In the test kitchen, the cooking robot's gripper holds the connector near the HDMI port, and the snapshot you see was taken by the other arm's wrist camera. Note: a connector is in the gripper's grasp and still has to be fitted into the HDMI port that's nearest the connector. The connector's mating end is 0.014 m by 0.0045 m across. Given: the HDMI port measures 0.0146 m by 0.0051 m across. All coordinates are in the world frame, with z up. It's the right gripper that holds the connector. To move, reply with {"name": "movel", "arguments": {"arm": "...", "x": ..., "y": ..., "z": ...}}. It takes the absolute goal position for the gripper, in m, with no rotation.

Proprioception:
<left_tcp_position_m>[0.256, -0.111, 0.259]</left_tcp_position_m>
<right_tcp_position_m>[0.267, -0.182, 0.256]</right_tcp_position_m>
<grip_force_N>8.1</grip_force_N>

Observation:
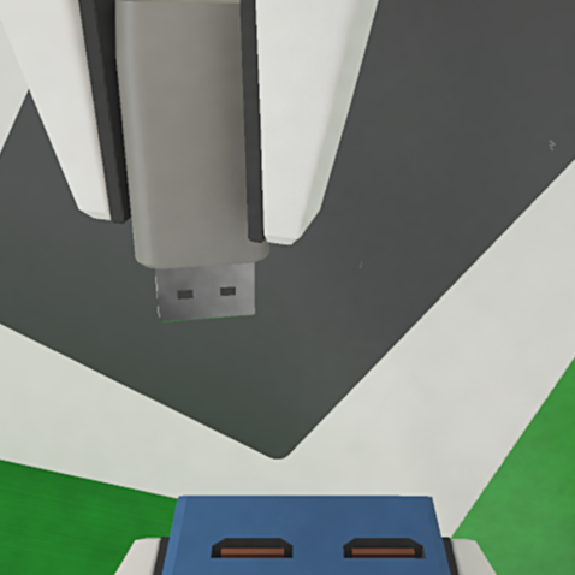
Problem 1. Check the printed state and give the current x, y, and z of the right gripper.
[0.267, -0.182, 0.256]

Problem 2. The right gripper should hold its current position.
{"name": "movel", "arguments": {"arm": "right", "x": 0.267, "y": -0.182, "z": 0.256}}
